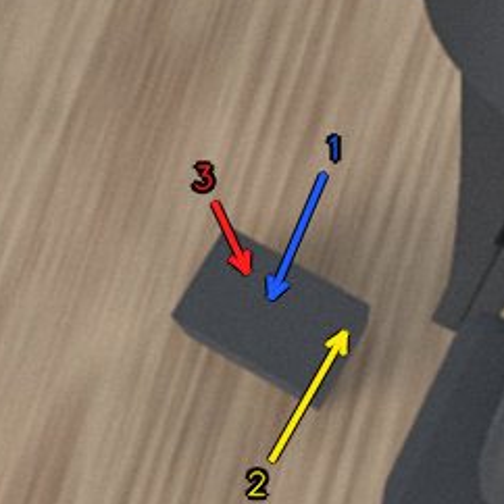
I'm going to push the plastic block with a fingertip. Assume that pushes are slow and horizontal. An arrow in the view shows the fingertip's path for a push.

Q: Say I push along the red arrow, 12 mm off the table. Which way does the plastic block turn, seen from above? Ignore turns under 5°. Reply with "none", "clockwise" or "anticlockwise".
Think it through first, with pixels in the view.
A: The push goes from [215, 204] to [246, 271].
In the view, it goes mostly down.
The center of mass is at [274, 321]. Projected to the push's height, it's at [276, 326].
The push's line passes through the center of mass.
Pushing down, through the center of mass, slides it with almost no turn.
Answer: none
